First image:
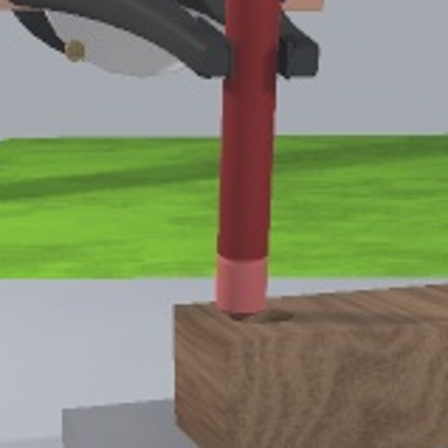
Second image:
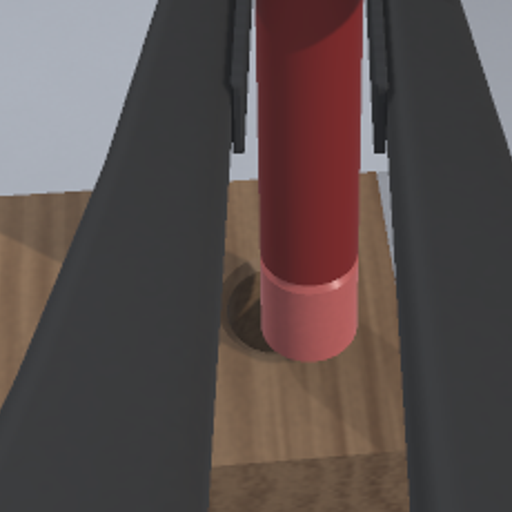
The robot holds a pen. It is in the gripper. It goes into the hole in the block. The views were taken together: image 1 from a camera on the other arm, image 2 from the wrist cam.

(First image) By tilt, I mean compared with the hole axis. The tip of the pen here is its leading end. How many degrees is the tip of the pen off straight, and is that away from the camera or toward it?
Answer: 8°, away from the camera

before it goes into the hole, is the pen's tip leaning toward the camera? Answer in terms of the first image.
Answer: no

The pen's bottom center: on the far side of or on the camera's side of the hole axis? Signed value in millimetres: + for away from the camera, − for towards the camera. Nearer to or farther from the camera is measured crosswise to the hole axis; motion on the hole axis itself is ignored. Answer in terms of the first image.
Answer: 2.6

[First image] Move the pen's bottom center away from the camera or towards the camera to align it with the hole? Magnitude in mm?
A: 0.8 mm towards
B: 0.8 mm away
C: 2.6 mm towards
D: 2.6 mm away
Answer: C

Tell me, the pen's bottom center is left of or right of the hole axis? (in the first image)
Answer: Left

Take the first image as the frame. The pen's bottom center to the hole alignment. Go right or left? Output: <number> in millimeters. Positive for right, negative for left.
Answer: 3.7

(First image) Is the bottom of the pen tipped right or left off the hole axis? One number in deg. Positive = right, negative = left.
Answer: -3

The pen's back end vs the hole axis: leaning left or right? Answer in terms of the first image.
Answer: Right

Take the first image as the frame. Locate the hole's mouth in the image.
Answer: (262, 316)

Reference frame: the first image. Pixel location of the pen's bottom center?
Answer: (240, 309)

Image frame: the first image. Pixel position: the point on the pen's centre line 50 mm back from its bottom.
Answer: (252, 16)

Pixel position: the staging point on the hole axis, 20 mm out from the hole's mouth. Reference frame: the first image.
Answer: (260, 198)

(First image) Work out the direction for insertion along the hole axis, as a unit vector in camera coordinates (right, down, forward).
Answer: [0.02, 0.99, 0.14]

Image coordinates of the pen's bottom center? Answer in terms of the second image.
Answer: (309, 332)

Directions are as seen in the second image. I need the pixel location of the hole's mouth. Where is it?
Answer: (275, 304)

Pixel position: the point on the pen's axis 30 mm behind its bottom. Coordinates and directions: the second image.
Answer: (309, 70)

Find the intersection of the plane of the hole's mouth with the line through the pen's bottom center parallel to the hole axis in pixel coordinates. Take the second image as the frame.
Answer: (308, 336)

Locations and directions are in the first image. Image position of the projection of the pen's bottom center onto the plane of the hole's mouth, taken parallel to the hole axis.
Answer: (240, 313)
